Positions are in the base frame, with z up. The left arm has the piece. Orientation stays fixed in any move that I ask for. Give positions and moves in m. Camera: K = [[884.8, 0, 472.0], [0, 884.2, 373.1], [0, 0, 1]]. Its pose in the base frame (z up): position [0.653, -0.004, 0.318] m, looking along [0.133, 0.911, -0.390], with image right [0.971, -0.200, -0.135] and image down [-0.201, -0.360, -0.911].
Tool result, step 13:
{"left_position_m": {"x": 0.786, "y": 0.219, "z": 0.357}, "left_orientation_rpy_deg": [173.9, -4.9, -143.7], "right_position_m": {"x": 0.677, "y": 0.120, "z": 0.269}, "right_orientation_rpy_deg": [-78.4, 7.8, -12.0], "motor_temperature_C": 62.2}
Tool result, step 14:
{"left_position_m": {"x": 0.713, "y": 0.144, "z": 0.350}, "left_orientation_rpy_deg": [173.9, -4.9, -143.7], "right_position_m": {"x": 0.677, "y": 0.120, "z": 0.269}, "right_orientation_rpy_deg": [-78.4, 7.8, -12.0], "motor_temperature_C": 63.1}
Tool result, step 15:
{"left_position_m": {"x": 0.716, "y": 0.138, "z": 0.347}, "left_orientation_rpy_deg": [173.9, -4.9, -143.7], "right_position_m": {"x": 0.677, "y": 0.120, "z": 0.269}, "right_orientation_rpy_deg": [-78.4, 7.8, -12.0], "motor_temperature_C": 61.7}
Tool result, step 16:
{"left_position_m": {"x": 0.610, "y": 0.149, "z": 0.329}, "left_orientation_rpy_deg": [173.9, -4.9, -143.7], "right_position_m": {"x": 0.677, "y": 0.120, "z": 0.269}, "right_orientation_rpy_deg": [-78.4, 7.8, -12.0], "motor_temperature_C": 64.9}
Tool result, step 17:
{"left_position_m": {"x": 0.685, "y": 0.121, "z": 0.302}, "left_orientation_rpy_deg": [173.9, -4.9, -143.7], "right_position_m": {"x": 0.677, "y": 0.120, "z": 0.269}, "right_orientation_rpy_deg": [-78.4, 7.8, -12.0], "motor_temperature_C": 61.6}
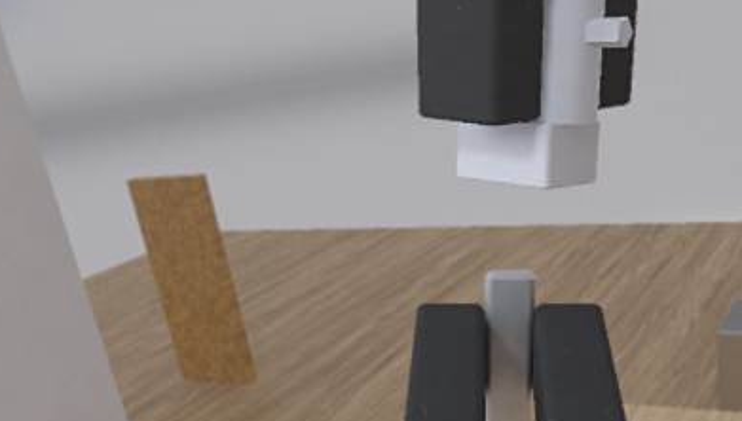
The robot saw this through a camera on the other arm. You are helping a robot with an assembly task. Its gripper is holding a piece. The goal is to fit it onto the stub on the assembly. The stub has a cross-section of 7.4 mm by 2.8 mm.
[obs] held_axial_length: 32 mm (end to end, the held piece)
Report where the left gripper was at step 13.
{"x": 0.786, "y": 0.219, "z": 0.357}
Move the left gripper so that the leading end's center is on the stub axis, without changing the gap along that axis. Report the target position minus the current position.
{"x": -0.003, "y": -0.004, "z": 0.000}
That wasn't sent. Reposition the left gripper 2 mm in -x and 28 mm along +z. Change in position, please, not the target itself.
{"x": -0.002, "y": 0.000, "z": 0.028}
